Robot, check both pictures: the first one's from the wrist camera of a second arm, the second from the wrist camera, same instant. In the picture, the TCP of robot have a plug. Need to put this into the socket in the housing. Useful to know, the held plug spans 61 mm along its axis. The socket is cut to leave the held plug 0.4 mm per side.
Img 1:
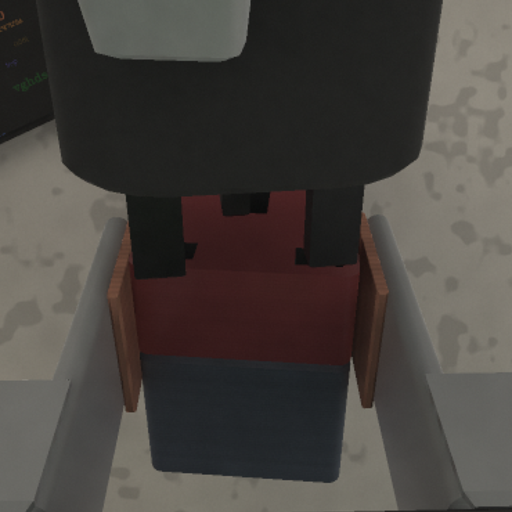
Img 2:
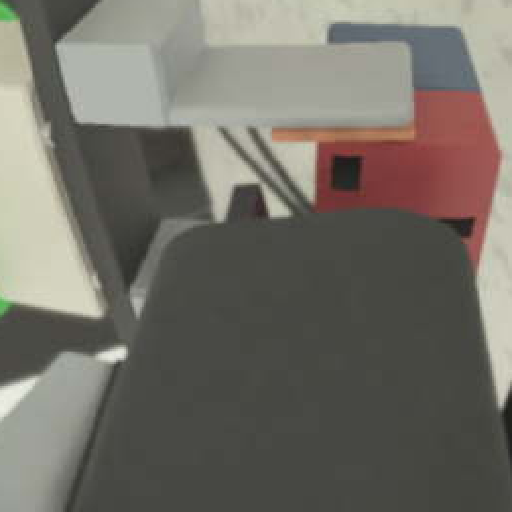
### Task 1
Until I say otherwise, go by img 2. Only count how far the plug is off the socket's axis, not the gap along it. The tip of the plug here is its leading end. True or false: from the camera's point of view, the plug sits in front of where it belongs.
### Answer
True
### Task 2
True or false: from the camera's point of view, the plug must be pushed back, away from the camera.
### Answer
True
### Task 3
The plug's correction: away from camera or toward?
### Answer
Away from the camera.
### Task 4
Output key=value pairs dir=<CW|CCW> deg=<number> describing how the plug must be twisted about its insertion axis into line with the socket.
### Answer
dir=CW deg=12.3
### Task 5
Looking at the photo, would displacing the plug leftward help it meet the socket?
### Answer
No
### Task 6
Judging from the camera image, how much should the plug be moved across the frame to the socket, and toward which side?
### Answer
11.6 mm toward the right
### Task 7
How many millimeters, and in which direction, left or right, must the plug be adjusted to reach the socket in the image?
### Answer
11.6 mm, right
